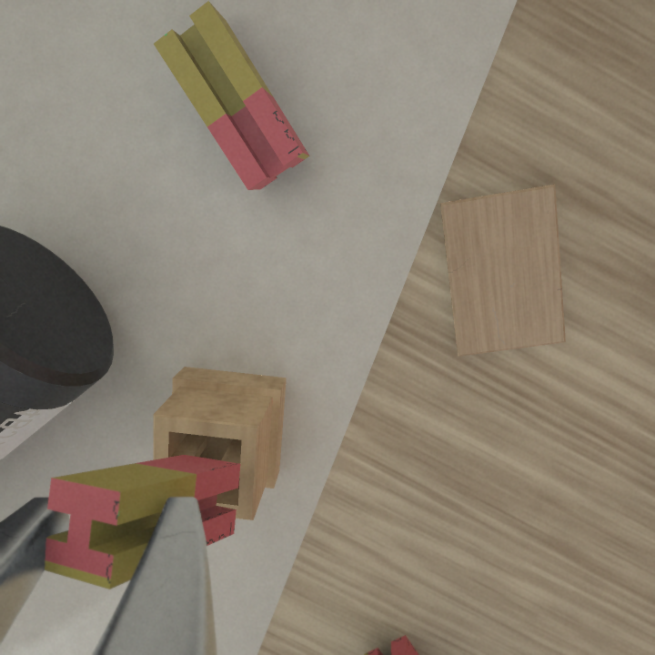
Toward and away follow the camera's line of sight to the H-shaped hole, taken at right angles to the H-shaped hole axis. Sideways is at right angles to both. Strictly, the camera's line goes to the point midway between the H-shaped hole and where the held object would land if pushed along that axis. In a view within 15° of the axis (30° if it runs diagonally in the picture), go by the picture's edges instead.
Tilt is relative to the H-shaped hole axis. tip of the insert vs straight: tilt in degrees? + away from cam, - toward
+9°
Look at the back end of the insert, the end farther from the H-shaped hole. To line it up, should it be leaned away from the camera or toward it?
Away
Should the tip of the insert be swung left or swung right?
It should be swung left.
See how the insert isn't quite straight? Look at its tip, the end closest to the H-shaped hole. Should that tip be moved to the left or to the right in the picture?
Left
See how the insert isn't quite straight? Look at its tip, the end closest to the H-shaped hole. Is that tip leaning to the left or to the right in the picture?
Right
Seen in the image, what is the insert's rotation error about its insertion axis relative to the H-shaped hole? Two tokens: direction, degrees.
anticlockwise 5
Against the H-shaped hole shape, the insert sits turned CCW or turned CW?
CCW
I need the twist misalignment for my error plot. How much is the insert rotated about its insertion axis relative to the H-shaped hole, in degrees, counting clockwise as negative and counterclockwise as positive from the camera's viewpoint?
5°
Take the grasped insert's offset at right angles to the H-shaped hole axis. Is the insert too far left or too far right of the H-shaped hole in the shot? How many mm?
Right, 3.6 mm
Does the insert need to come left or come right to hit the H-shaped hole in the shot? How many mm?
Left, 3.6 mm
